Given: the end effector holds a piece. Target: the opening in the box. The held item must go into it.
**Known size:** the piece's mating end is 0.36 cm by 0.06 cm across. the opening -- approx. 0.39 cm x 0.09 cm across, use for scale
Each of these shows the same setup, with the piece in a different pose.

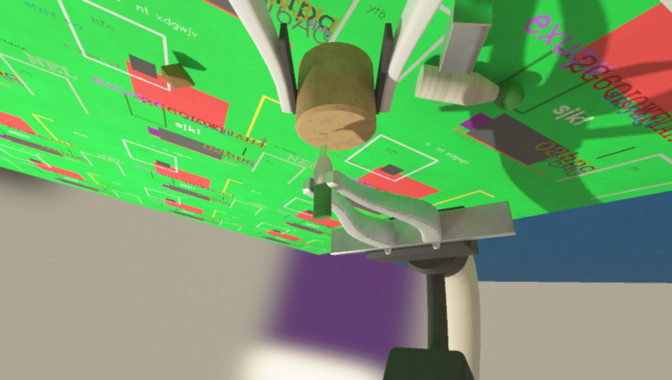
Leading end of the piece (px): (323, 145)
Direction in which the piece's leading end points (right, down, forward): [0.00, -0.93, 0.37]

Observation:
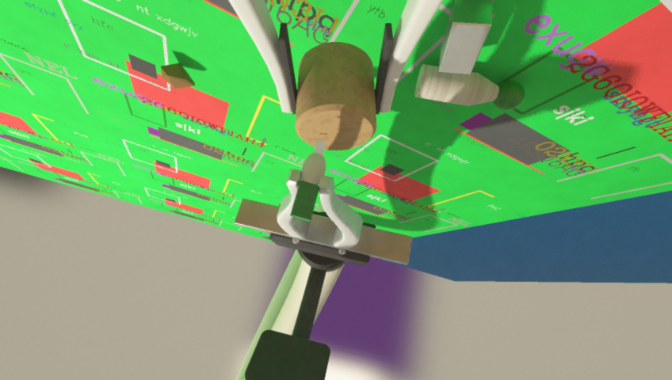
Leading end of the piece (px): (321, 141)
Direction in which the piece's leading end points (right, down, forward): [0.23, -0.92, 0.31]

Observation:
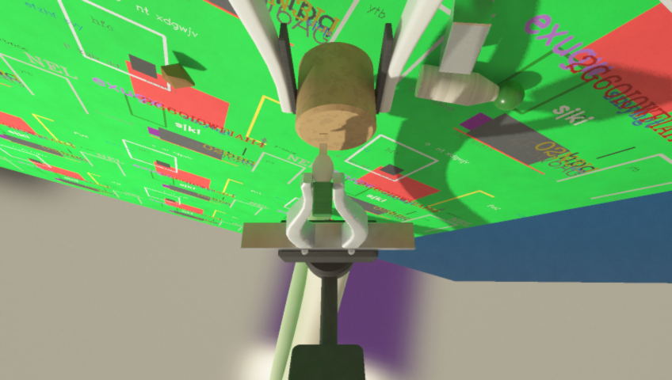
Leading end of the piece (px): (323, 143)
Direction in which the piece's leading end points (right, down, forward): [0.00, -0.93, 0.37]

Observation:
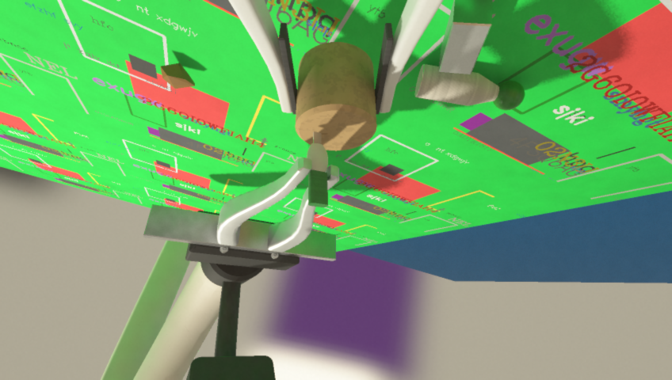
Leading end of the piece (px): (317, 132)
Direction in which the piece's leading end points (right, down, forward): [-0.04, -0.93, 0.37]

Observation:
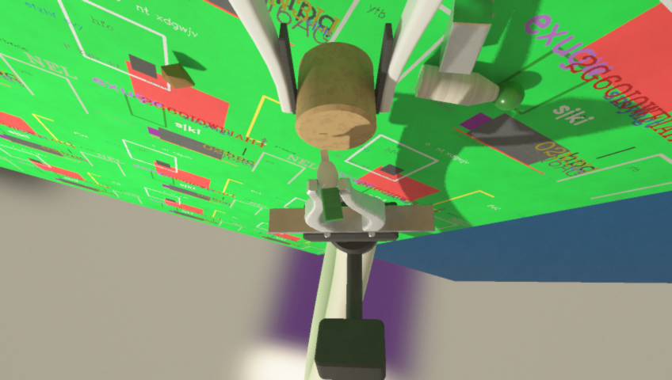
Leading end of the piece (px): (323, 149)
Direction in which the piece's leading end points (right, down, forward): [-0.14, -0.94, 0.31]
